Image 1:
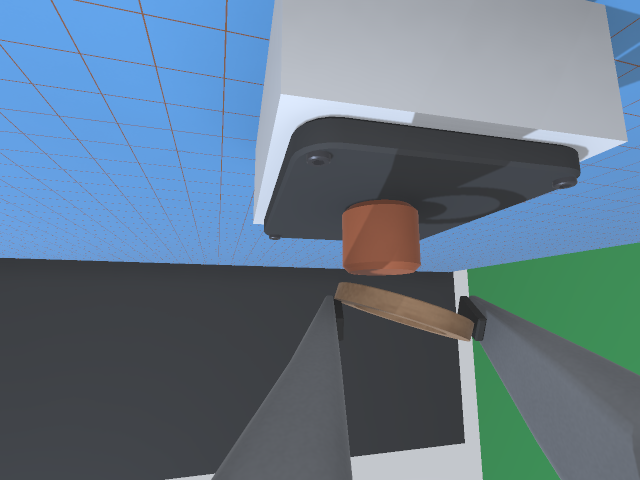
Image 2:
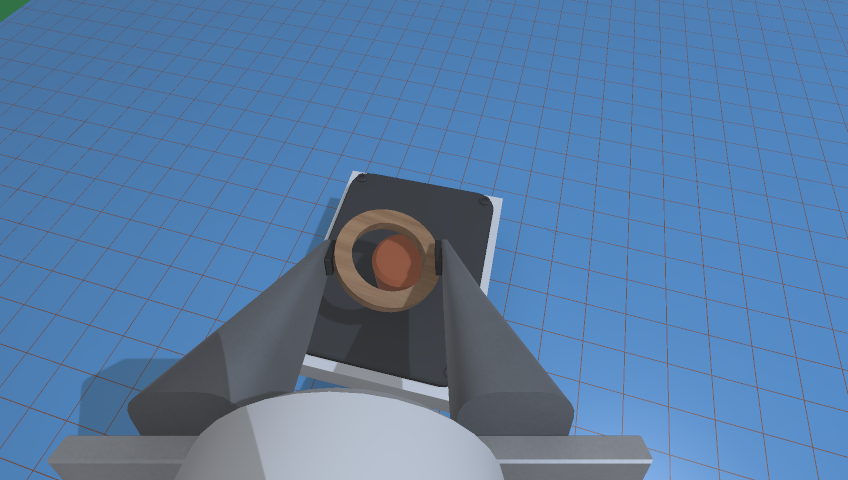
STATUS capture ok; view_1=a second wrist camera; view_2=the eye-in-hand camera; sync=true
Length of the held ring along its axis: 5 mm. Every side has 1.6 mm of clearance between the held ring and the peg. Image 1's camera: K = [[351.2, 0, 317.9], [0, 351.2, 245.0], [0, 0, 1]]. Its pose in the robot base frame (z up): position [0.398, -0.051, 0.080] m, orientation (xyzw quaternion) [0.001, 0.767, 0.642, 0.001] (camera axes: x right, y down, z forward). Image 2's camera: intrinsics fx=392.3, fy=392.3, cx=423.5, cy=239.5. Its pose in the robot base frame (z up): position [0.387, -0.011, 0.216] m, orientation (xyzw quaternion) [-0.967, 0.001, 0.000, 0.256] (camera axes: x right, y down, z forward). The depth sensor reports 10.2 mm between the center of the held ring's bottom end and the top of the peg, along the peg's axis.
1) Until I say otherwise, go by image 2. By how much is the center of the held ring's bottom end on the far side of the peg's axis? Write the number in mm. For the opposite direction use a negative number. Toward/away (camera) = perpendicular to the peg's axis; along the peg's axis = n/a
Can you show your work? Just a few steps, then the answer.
Image 2: leading end at (386, 261), peg at (401, 257)
Image 1: leading end at (402, 303), peg at (381, 272)
Let g be the gap along the axis, d the offset away from image 2's camera, and s the offset to the right in image 2
s ≈ -6.2 mm
In image 2 it looks -0.9 mm out along the axis: 0.46 g + 0.89 d + 0.04 s = -0.9
In image 1 it looks 9.5 mm out along the axis: 1.0 g + 0.1 d = 9.5
Solving: g = 10.1 mm, d = -6.0 mm
=> -6.0

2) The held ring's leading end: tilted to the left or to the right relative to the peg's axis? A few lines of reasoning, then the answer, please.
Leading end at (386, 261)
10 mm back along its center line: (393, 250)
If it were straight, that would be at (384, 249)
The difference has a component of 8.2 px to the right
At about 2.73 px/mm, that's 8.2 / 2.73 = 3.0 mm
Its rear end leans asin(3.0 / 10) = 17° that way, so its leading end points to the left
=> left

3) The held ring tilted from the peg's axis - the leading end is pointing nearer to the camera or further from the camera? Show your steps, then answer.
Leading end at (386, 261)
10 mm back along its center line: (393, 250)
If it were straight, that would be at (384, 249)
The difference has a component of 1.5 px nearer to the camera
At about 2.38 px/mm, that's 1.5 / 2.38 = 0.6 mm
Its rear end leans asin(0.6 / 10) = 3° that way, so its leading end points further from the camera
=> further

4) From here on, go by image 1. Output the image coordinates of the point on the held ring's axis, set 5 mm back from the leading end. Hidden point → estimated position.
(398, 318)

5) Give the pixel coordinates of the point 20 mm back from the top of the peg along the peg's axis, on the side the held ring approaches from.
(383, 334)

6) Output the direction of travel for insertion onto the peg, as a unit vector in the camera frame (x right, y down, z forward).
[0.00, -0.98, 0.18]

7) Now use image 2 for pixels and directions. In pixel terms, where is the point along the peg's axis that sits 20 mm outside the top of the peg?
(399, 233)

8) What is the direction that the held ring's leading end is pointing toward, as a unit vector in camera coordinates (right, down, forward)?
[-0.31, 0.46, 0.83]

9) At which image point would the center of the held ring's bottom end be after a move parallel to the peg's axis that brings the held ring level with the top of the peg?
(388, 272)

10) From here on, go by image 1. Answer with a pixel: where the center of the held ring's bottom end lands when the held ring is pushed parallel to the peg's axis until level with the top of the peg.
(401, 270)

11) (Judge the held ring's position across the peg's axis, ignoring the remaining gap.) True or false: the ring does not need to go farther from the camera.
False

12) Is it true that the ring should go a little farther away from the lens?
Yes
